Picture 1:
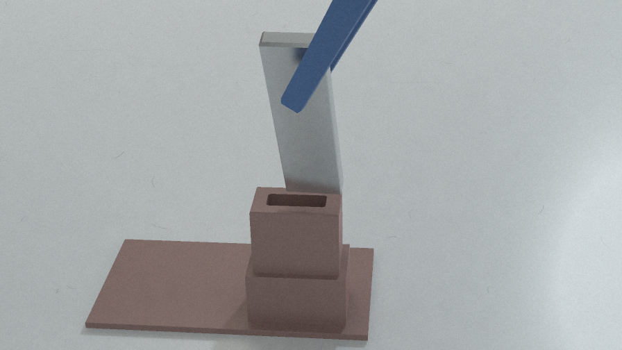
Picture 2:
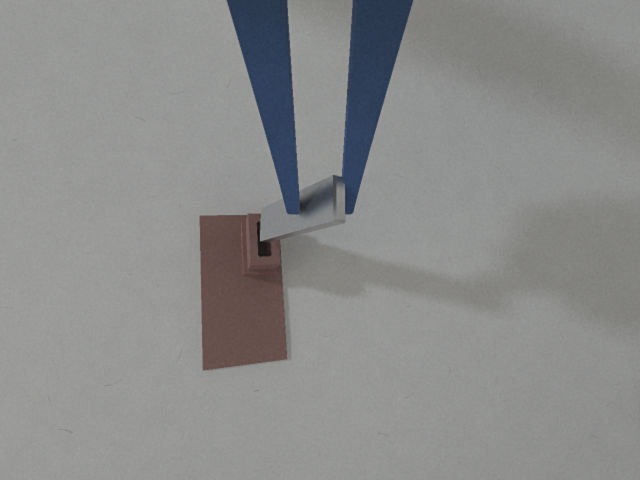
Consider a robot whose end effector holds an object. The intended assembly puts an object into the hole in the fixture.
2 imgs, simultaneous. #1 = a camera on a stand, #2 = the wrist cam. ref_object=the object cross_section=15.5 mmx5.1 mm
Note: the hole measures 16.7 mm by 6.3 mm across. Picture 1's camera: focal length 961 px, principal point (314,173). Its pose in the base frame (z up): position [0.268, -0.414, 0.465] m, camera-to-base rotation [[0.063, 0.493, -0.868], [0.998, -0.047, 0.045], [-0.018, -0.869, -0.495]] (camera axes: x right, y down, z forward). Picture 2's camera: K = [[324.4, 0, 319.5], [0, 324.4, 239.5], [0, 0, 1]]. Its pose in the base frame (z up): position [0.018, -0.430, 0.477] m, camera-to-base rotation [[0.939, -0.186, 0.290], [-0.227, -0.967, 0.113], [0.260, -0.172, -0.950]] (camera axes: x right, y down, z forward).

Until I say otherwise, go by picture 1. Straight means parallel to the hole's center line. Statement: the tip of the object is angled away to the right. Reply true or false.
true

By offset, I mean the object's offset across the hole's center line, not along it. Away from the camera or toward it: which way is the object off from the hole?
toward

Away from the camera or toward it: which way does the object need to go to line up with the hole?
away

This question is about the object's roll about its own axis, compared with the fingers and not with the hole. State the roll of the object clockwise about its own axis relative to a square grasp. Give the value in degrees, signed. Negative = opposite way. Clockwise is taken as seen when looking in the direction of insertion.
+1

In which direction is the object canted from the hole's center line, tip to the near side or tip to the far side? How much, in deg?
far side, 20 degrees

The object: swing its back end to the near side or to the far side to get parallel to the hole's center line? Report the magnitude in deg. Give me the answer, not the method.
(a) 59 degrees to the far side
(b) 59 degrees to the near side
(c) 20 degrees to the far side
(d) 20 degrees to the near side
c

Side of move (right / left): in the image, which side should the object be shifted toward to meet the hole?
Left

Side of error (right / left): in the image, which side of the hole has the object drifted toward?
Right
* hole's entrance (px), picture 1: (296,200)
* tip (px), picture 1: (315,187)
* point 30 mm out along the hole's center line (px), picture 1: (293,103)
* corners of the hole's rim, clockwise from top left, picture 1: (268,193), (327,195), (325,207), (265,205)
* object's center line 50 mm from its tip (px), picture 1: (294,54)
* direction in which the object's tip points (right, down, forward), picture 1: [0.10, 0.65, 0.76]
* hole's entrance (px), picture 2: (264,238)
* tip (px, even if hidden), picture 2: (264,225)
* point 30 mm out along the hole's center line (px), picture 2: (271,225)
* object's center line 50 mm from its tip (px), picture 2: (330,201)
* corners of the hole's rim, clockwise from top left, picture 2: (256,221), (270,221), (271,256), (258,256)
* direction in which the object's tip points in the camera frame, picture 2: [-0.58, 0.12, 0.81]
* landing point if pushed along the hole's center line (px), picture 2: (263,227)
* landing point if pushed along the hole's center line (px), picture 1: (315,201)

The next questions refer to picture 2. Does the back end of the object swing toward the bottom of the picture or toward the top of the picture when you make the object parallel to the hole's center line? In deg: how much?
up, 1 degree
